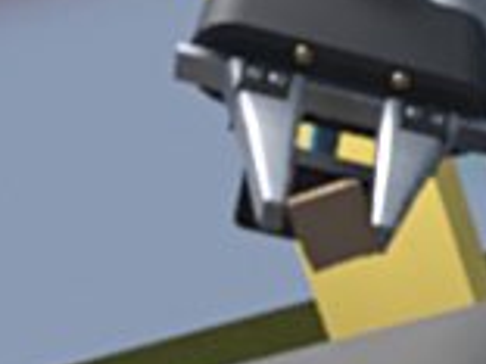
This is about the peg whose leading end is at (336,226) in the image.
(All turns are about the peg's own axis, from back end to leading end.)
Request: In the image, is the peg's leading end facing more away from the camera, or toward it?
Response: Toward
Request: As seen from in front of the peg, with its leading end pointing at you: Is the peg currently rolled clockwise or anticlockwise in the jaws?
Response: Anticlockwise
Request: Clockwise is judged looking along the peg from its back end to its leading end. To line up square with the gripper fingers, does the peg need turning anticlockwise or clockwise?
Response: Anticlockwise
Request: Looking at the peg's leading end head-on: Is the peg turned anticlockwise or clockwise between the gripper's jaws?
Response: Anticlockwise
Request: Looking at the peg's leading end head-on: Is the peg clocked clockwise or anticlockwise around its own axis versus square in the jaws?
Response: Anticlockwise
